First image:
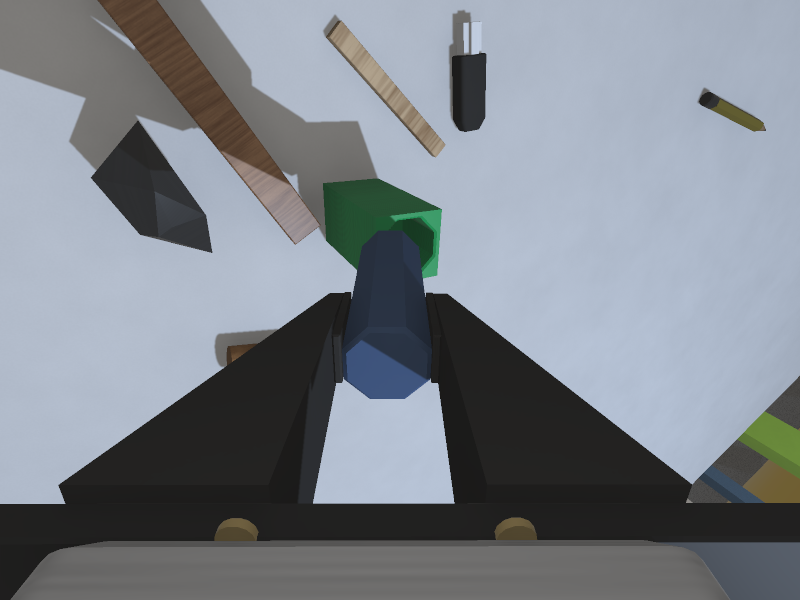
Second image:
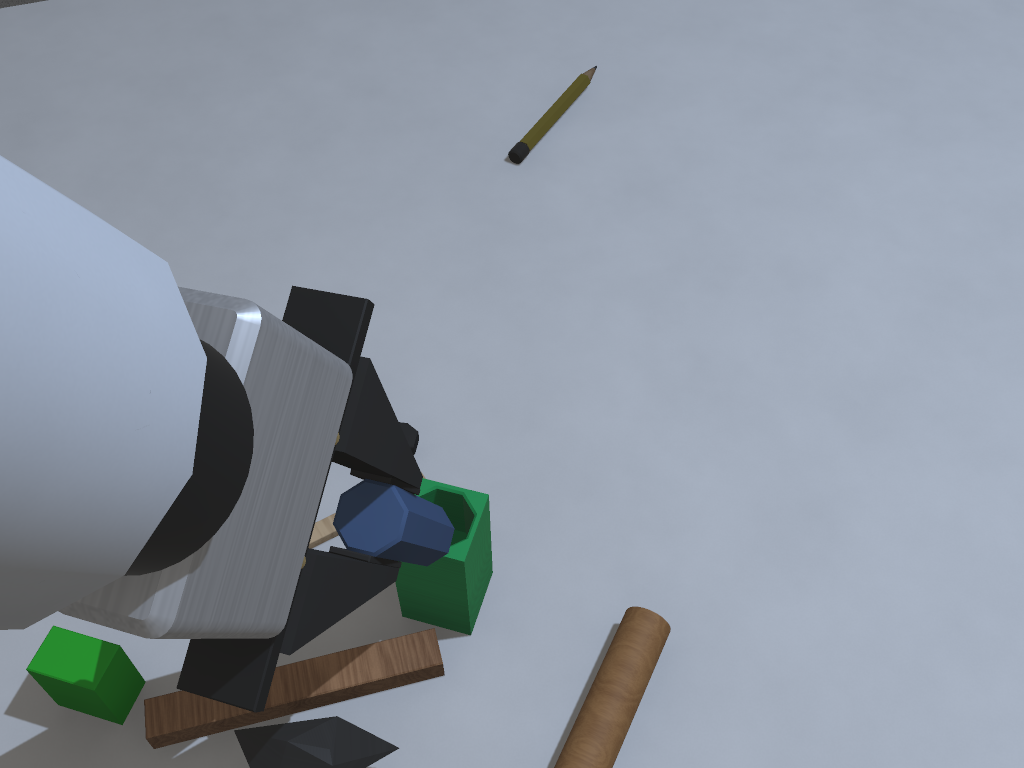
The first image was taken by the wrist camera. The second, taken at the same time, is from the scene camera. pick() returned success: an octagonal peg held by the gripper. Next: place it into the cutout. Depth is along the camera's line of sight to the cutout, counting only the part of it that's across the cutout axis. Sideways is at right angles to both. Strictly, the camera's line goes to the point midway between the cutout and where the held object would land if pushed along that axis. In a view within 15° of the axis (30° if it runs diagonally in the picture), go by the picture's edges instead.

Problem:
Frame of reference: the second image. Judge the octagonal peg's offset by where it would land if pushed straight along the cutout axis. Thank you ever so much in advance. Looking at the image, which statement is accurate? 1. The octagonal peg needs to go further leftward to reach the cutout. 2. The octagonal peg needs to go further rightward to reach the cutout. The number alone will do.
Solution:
2
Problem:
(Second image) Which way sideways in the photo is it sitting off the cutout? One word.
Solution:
left
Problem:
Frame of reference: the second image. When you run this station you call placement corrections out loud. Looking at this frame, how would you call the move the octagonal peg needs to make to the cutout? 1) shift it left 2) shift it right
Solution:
2
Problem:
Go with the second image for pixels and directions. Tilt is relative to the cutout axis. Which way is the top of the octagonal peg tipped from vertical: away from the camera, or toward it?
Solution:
toward
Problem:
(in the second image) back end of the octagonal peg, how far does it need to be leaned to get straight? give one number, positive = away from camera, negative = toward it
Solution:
+25°
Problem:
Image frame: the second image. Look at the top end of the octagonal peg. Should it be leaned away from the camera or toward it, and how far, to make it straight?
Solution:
Away from the camera, 25 degrees
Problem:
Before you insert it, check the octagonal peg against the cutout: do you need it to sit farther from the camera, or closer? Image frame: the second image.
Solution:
Farther
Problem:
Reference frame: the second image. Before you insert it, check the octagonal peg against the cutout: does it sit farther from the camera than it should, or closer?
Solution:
Closer
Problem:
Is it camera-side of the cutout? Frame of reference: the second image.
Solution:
Yes.
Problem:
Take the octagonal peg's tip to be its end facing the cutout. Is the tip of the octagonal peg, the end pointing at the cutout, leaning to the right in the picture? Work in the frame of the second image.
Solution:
Yes
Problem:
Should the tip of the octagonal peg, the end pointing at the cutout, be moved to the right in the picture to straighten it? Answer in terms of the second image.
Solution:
No
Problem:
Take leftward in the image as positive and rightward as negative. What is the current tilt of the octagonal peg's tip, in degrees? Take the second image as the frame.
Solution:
-12°
